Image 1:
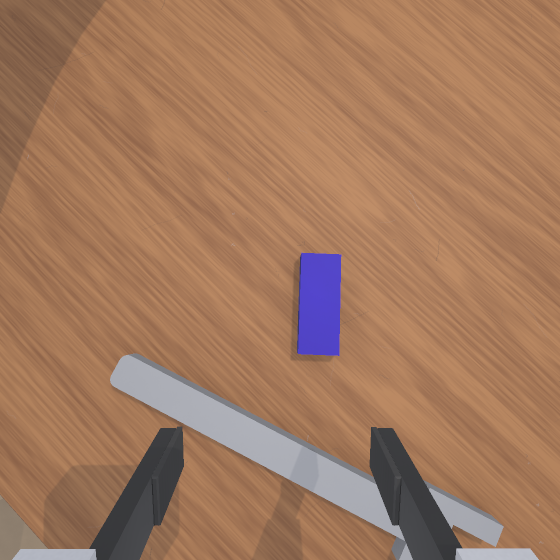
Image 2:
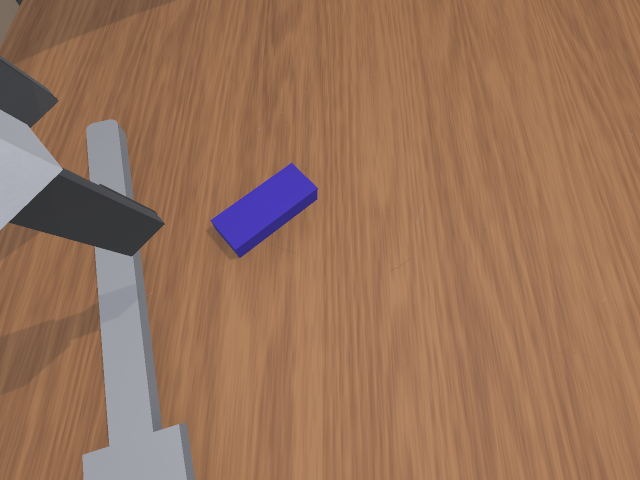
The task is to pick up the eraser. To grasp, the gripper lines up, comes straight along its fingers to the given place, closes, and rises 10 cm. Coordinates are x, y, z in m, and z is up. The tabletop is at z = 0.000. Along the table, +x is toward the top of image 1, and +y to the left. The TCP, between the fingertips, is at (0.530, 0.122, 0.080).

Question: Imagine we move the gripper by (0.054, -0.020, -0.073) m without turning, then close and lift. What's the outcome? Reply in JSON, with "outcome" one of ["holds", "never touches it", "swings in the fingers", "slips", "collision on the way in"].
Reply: {"outcome": "holds"}
